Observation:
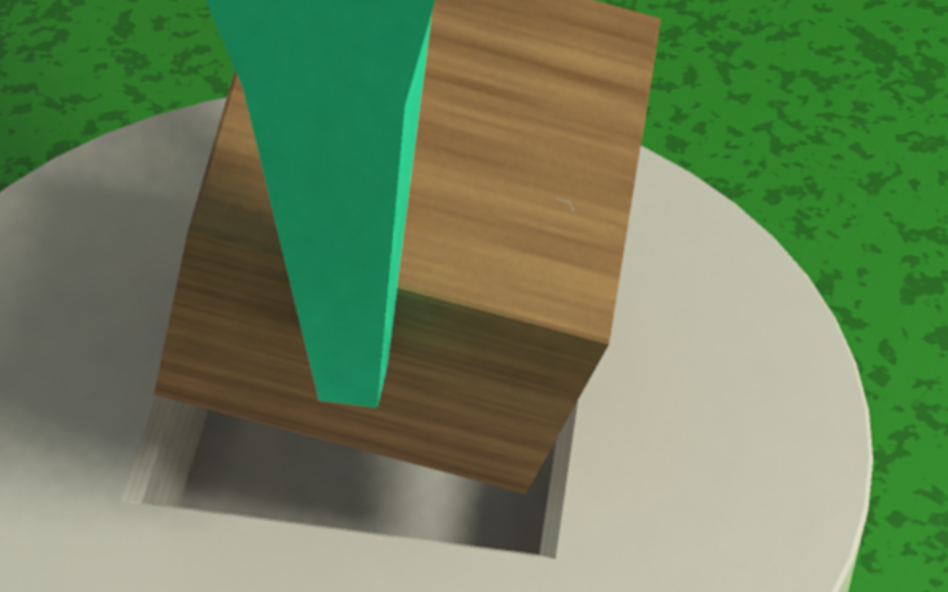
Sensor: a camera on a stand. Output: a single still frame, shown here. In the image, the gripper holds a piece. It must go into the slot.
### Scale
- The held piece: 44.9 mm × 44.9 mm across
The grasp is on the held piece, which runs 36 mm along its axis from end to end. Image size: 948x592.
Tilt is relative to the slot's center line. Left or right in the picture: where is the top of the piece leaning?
Right
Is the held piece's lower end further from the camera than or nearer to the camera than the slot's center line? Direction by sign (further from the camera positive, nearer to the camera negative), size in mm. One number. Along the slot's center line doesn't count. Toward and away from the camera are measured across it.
3.0
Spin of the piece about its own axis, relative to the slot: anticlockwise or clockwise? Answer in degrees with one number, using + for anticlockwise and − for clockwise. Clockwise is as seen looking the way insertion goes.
0
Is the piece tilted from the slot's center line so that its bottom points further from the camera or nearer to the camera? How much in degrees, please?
further, 15 degrees
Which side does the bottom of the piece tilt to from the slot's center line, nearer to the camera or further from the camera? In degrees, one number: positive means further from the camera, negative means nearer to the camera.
15
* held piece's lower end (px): (375,289)
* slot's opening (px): (372,374)
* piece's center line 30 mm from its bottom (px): (426,147)
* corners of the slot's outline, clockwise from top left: (227,229), (581,269), (540,543), (141,490)
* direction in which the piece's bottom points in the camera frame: [-0.16, 0.50, 0.85]
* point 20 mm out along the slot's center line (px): (372,256)
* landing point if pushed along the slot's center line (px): (375,357)
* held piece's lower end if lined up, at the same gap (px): (372,306)
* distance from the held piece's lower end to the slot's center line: 3.0 mm
